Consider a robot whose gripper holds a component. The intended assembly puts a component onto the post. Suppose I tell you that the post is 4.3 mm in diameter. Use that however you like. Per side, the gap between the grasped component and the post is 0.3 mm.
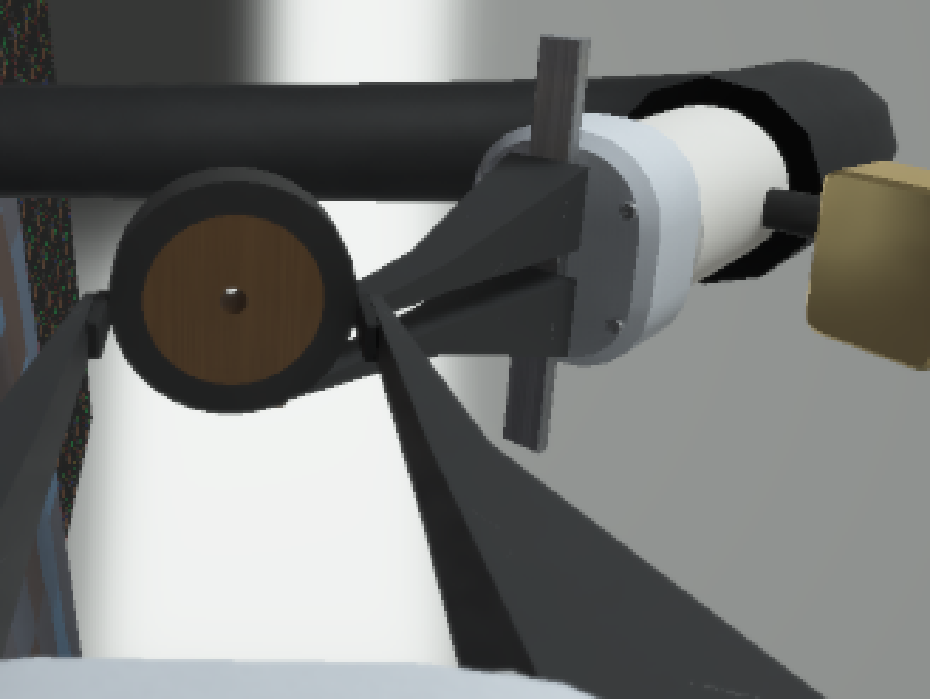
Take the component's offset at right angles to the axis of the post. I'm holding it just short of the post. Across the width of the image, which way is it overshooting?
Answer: To the left.
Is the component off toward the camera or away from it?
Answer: toward
